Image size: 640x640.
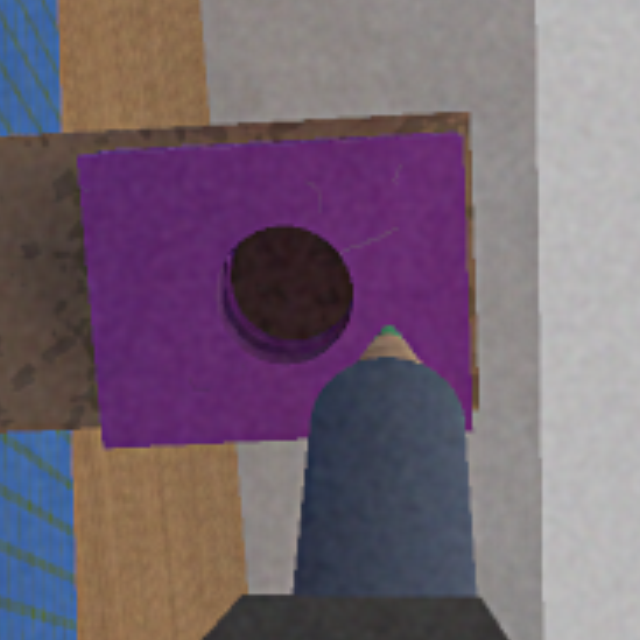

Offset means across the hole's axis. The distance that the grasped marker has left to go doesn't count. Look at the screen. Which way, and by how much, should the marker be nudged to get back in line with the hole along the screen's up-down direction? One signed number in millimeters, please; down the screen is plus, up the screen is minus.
-3 mm

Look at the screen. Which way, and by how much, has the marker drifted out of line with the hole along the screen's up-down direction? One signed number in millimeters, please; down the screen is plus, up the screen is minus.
+3 mm

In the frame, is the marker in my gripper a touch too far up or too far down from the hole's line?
down

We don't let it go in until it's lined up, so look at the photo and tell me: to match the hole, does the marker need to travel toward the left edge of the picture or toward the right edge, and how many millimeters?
Toward the left edge, 12 mm

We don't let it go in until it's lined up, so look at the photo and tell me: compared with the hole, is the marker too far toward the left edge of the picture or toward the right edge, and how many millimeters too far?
Toward the right edge, 12 mm

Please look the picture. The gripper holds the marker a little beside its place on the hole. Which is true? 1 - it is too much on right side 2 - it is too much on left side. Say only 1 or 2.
1

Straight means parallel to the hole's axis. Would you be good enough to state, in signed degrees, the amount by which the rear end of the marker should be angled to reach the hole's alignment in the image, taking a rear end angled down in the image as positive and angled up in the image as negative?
-15°

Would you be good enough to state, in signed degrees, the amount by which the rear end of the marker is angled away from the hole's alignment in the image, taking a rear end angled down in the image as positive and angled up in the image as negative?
+15°
